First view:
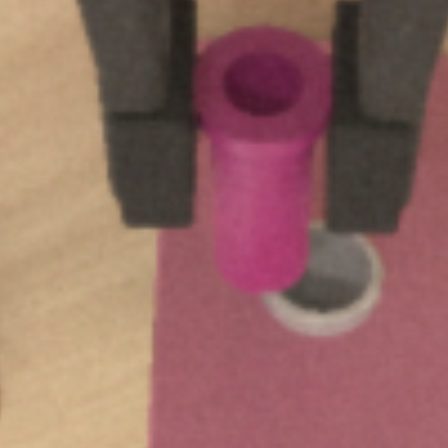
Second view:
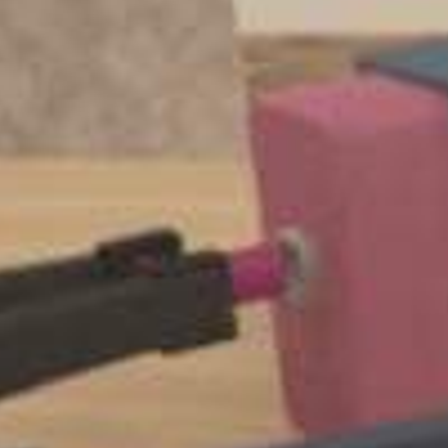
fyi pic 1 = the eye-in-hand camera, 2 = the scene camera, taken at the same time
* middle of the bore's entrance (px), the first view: [321, 269]
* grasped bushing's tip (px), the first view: [261, 254]
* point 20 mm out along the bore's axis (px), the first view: [330, 147]
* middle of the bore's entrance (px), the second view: [289, 268]
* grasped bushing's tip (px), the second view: [276, 268]
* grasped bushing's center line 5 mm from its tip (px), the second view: [251, 274]
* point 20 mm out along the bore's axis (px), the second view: [192, 292]
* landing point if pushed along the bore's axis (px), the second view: [304, 261]
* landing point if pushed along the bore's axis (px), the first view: [261, 287]
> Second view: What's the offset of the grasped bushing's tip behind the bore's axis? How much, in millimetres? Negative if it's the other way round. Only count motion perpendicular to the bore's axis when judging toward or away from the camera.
-7.4
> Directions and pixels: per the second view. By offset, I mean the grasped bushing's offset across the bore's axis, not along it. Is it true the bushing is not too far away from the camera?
Yes
